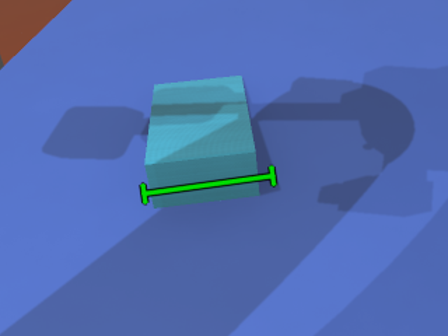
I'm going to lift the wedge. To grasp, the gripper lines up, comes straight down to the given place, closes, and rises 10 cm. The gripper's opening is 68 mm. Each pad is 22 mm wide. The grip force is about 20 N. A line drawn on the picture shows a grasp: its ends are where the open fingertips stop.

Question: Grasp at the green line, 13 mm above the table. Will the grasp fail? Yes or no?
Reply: No
